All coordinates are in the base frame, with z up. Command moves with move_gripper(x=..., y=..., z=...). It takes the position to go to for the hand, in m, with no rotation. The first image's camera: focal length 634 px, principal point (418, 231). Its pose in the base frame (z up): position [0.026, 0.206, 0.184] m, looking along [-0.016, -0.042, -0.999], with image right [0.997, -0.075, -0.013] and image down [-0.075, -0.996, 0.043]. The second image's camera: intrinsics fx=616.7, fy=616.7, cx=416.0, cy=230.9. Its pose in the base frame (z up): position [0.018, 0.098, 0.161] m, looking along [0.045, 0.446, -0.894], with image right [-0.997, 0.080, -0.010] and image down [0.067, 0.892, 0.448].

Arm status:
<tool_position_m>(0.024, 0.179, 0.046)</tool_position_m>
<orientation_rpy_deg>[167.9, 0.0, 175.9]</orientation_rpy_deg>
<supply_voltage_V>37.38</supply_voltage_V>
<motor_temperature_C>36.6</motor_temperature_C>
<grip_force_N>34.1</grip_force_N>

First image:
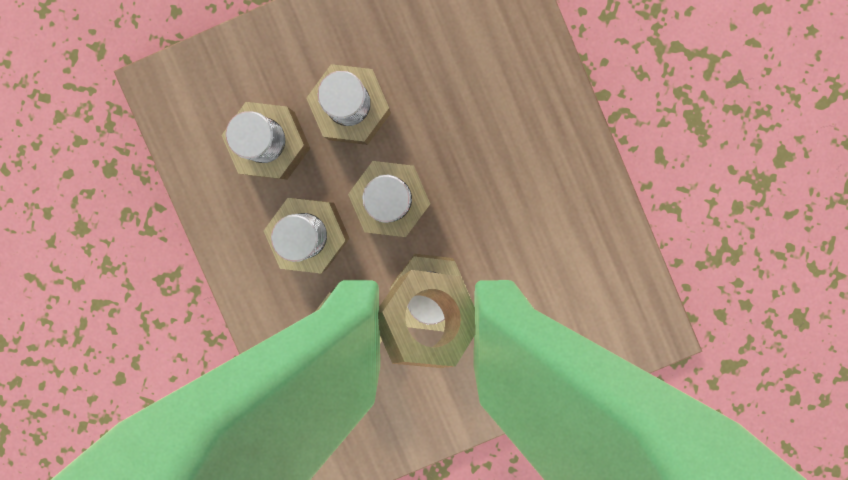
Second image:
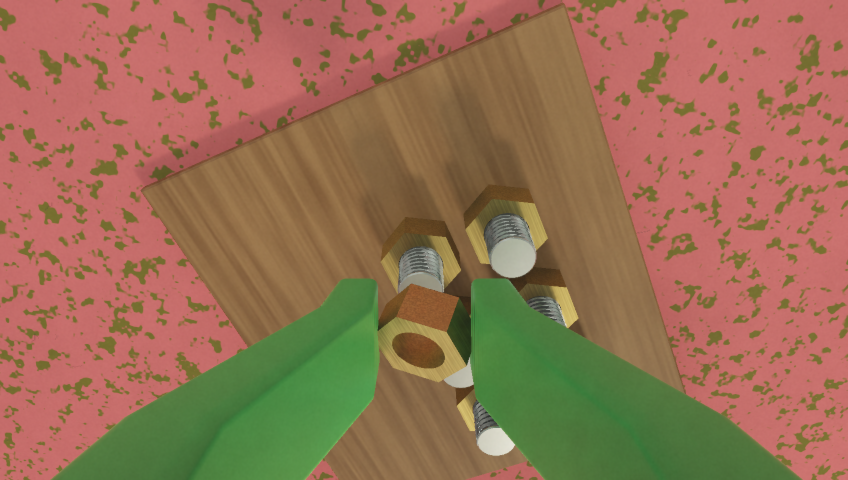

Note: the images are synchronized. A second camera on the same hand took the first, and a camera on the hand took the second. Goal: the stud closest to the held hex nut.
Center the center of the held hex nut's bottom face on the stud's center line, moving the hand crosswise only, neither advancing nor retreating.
move_gripper(x=0.027, y=0.181, z=0.046)
